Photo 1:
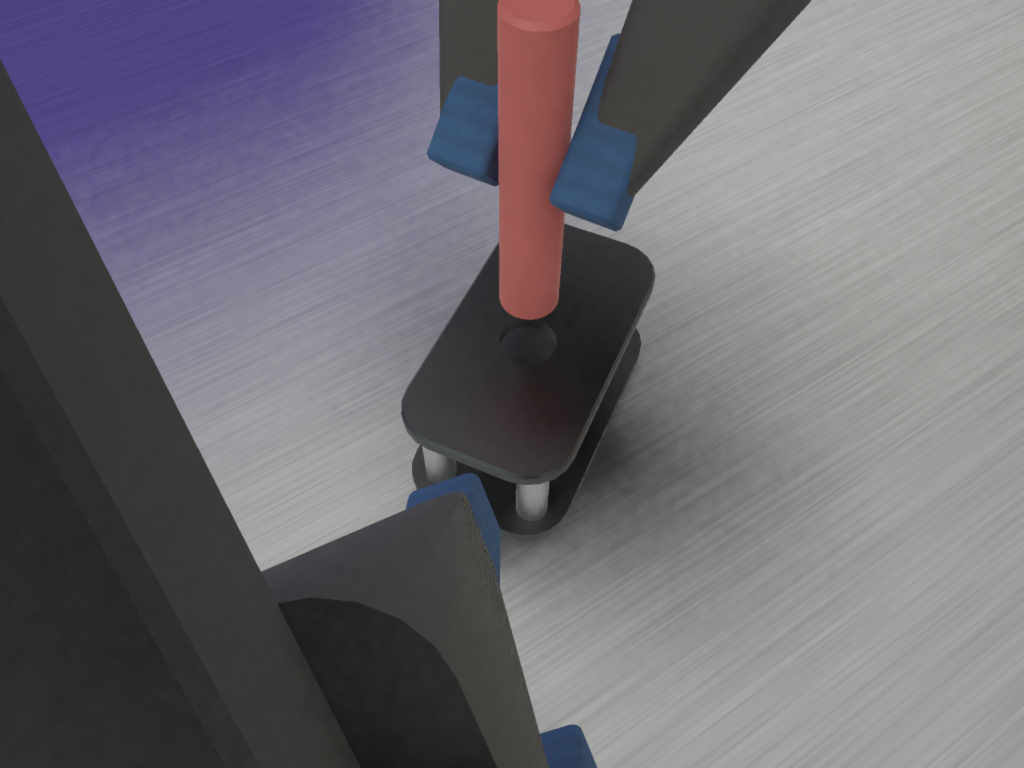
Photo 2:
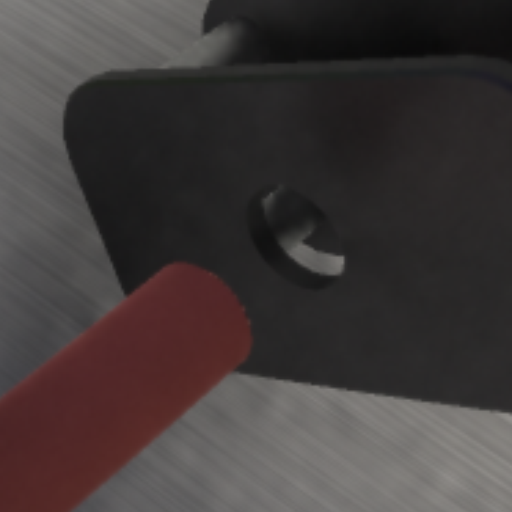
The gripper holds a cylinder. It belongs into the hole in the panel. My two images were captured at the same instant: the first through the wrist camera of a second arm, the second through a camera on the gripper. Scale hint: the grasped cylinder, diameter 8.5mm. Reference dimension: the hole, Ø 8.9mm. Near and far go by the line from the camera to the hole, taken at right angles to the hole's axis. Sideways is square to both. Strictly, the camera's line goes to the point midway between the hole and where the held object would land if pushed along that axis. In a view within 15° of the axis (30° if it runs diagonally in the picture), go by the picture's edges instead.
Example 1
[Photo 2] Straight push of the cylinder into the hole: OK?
Yes. It's lined up and straight, so push it straight in.
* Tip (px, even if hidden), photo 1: [528, 299]
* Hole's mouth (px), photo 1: [528, 341]
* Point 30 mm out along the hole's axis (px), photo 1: [533, 196]
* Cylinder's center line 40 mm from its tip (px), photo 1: [537, 57]
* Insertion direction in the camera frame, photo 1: [0.00, 0.56, 0.83]
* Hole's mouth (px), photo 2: [294, 238]
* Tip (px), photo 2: [208, 310]
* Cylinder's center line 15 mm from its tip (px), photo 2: [60, 434]
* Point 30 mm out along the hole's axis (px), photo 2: [5, 481]
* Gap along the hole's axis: 9.9 mm
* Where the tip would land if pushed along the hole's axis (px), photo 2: [293, 236]
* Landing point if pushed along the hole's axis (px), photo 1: [527, 341]
